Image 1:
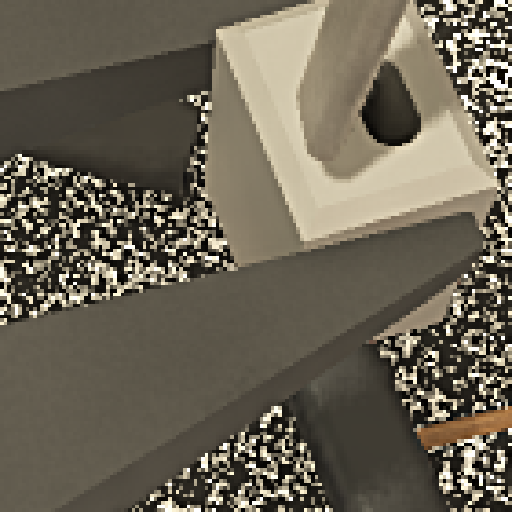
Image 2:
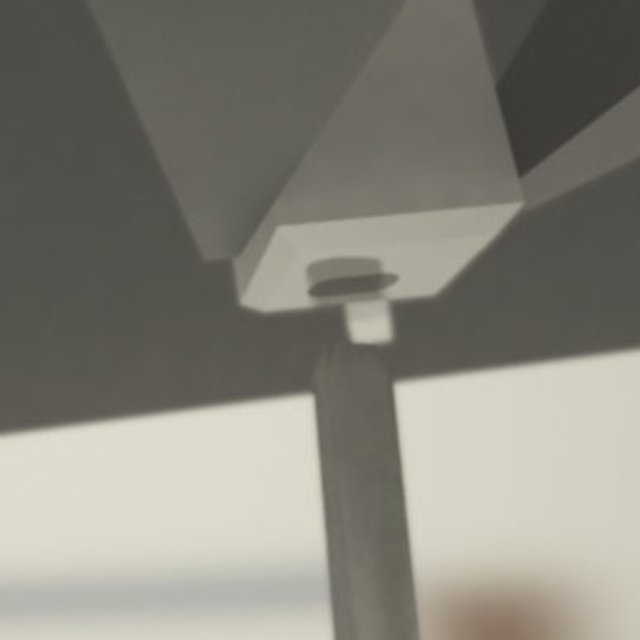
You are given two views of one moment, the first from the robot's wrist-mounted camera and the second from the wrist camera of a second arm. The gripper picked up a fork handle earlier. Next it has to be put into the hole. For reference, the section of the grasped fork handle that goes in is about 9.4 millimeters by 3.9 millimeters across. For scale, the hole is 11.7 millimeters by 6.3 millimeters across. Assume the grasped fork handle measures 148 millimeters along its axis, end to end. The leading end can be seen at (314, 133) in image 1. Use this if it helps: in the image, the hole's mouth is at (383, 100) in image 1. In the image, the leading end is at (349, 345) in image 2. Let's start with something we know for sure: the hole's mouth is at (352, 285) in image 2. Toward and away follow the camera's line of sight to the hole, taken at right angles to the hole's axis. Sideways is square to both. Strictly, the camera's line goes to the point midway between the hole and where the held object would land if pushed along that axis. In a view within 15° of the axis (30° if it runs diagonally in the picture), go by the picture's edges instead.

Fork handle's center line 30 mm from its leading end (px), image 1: (358, 23)
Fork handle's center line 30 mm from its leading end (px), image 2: (374, 612)
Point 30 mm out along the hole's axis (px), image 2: (397, 510)
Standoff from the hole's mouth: 12 mm
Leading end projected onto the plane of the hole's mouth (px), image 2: (330, 250)
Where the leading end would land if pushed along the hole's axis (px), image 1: (305, 177)
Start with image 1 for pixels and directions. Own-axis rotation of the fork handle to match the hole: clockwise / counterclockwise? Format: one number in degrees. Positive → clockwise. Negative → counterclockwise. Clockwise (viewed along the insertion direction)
-10
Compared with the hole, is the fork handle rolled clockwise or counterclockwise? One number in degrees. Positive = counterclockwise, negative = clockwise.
-10
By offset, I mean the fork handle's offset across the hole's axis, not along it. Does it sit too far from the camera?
No.
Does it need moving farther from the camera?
Yes.
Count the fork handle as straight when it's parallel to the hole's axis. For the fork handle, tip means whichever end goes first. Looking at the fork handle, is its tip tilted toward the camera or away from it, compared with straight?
away
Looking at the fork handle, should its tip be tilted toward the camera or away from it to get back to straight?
toward
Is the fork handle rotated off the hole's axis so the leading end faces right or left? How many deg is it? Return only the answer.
Left, 4°
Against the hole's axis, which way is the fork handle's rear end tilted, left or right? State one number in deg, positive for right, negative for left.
4
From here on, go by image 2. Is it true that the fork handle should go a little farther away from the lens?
Yes
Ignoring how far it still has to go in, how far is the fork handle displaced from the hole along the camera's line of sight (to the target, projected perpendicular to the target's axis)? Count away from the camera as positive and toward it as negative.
-13 mm
